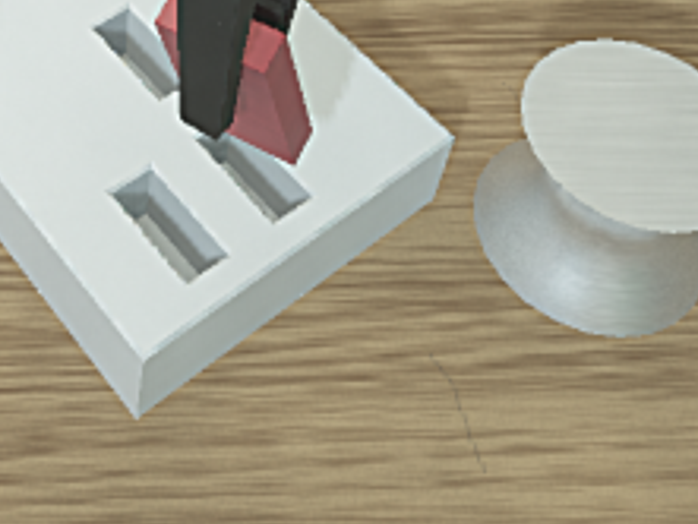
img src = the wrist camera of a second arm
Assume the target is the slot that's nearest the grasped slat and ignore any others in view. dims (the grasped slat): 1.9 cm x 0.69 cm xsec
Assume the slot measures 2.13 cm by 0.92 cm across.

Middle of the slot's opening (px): [253, 165]
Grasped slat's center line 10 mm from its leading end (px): [246, 102]
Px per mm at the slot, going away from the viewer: 4.6
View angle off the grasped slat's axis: 22°
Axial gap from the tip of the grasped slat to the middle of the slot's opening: 18.1 mm
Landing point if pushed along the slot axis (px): [242, 184]
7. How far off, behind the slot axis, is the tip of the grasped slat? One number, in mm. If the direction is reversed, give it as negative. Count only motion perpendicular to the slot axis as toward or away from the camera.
-4.4
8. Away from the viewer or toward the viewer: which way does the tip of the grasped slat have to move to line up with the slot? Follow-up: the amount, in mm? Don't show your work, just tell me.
4.4 mm away
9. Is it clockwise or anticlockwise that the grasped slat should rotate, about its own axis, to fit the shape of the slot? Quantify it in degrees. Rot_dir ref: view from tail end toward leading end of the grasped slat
20° clockwise
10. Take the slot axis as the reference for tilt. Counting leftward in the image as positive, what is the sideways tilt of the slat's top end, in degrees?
11°
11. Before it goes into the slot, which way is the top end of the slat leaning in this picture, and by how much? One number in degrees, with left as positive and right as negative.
11°
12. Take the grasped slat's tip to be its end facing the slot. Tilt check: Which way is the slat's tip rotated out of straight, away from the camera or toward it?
The tip is rotated 17° away from the camera.
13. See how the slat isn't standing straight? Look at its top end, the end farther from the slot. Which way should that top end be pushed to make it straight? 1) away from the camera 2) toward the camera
1
